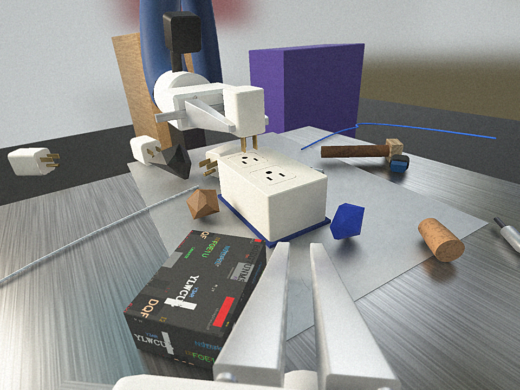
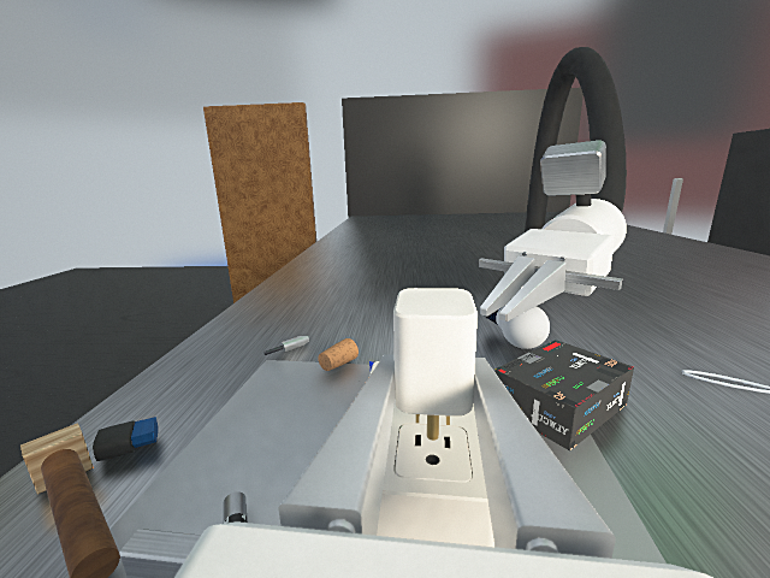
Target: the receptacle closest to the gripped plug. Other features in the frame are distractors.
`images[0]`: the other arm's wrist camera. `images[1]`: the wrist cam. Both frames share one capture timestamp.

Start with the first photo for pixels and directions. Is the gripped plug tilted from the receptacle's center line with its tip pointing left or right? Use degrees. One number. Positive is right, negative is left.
0
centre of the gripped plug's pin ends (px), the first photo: (247, 149)
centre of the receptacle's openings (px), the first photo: (247, 159)
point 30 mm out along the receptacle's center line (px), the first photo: (245, 129)
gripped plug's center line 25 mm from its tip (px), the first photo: (245, 123)
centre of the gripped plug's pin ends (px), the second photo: (432, 427)
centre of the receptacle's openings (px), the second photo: (432, 449)
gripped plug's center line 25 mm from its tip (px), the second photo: (433, 374)
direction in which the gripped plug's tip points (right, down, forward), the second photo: [0.03, 0.95, 0.30]
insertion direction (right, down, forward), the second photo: [0.03, 0.95, 0.30]
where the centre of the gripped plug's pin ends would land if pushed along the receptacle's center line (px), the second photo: (432, 449)
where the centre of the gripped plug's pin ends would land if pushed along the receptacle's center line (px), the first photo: (247, 159)
